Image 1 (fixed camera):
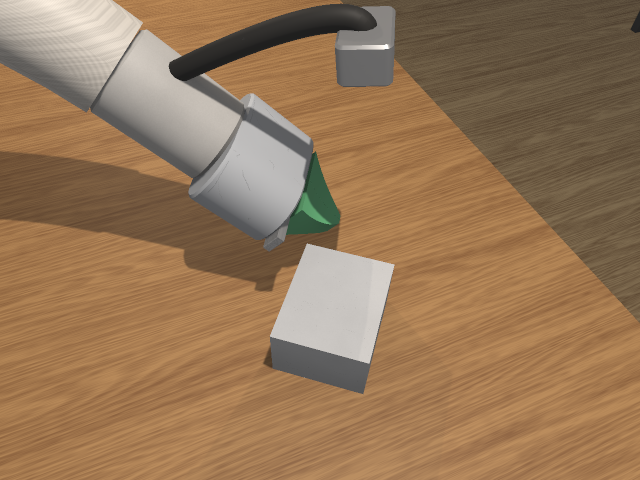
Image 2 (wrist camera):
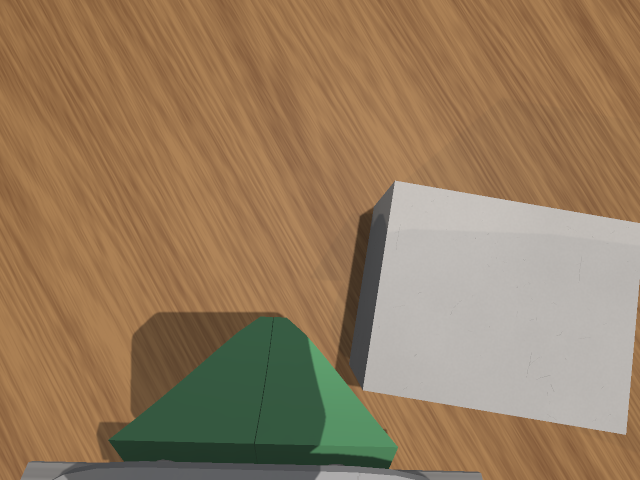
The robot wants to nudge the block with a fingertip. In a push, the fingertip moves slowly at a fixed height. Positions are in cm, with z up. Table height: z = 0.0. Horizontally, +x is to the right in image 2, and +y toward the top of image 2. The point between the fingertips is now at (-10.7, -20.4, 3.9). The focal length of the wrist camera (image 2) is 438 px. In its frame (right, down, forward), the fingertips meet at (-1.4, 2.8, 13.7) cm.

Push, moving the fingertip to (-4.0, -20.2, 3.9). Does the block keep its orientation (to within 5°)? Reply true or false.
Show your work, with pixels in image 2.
The push goes from (274, 328) to (487, 322).
In image 2, it goes mostly right.
The center of mass is at (479, 302). Projected to the push's height, it's at (499, 303).
The push's line passes below the center of mass.
Pushing right, below the center of mass, turns it counterclockwise.
Answer: false
